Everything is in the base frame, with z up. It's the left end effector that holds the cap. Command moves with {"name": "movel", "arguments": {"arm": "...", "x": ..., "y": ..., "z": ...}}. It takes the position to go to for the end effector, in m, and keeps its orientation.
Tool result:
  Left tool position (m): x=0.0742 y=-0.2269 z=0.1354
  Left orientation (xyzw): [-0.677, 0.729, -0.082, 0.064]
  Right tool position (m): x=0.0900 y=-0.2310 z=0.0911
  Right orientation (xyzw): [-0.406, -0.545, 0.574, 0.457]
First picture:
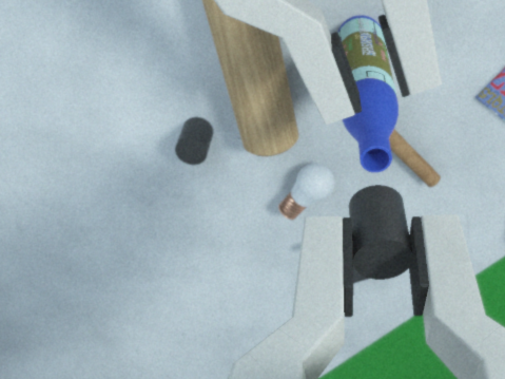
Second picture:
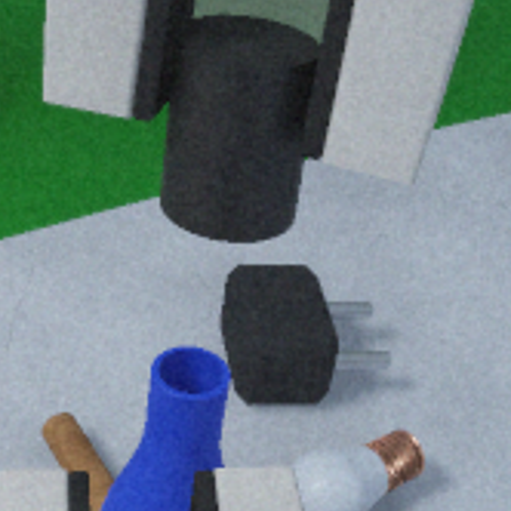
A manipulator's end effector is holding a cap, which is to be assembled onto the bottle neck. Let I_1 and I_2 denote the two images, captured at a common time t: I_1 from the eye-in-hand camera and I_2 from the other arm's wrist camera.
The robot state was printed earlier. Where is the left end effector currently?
x=0.0742 y=-0.2269 z=0.1354
